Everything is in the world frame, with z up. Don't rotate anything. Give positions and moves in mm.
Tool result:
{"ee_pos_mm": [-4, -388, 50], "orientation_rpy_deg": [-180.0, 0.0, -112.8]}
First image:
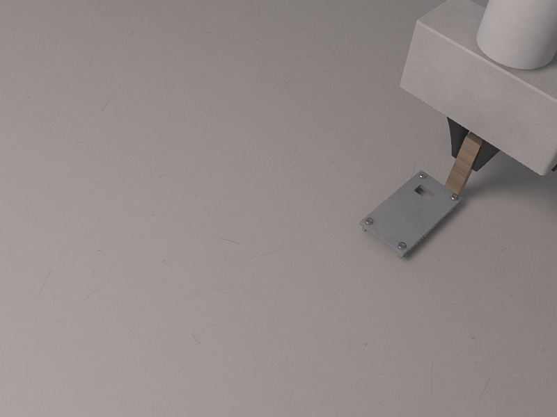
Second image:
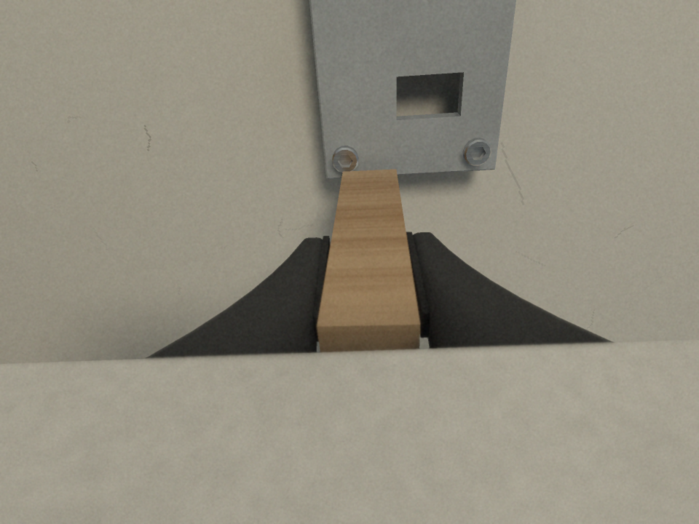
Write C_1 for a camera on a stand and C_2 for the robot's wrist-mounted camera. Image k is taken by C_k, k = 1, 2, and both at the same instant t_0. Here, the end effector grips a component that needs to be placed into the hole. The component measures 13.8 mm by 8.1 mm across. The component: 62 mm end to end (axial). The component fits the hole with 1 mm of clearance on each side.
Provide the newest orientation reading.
[-180.0, 0.0, -112.8]
